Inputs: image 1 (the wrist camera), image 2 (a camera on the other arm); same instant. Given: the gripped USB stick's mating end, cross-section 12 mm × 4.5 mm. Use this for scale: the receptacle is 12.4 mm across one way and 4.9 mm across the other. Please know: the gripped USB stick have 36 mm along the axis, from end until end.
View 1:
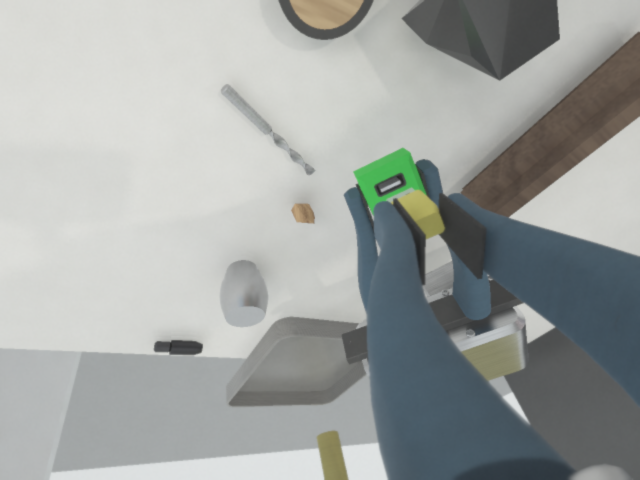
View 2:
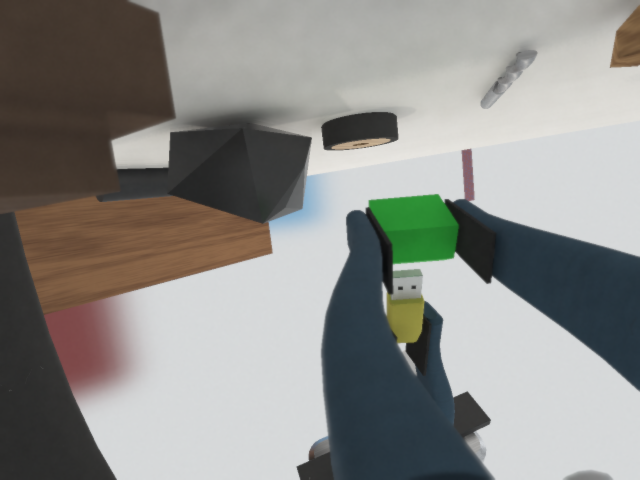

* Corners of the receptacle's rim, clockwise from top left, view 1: (375, 186), (401, 174), (404, 183), (379, 195)
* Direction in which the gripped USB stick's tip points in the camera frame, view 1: [-0.04, -0.40, 0.92]
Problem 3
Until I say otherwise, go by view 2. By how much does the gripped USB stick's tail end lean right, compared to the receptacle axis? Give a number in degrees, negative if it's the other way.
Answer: 0
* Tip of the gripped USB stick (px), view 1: (400, 197)
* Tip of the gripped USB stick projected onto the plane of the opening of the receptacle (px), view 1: (395, 190)
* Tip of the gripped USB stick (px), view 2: (406, 273)
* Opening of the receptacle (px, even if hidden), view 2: (408, 244)
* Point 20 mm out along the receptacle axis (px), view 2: (406, 284)
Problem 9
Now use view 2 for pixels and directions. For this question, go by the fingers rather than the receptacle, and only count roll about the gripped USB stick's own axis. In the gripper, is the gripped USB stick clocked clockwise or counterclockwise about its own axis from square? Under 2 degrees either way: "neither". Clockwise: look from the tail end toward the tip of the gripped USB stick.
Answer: Counterclockwise
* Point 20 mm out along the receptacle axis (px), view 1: (400, 197)
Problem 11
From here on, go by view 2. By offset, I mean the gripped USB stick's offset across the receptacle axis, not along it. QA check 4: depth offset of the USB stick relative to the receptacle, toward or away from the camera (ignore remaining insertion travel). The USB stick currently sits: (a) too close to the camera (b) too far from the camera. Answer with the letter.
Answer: a
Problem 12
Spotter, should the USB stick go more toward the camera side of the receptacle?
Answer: No
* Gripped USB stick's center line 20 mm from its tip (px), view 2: (404, 309)
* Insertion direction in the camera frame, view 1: [-0.03, -0.40, 0.92]
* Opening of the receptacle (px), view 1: (390, 185)
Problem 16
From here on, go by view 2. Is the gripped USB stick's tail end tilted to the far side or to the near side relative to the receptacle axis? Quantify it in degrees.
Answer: 0 degrees
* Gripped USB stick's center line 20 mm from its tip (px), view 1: (413, 212)
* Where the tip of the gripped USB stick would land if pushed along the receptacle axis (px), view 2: (407, 250)
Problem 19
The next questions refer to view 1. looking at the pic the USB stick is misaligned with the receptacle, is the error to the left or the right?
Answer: to the right
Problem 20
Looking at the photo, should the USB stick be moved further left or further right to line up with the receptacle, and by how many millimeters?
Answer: Further left, 2.4 mm
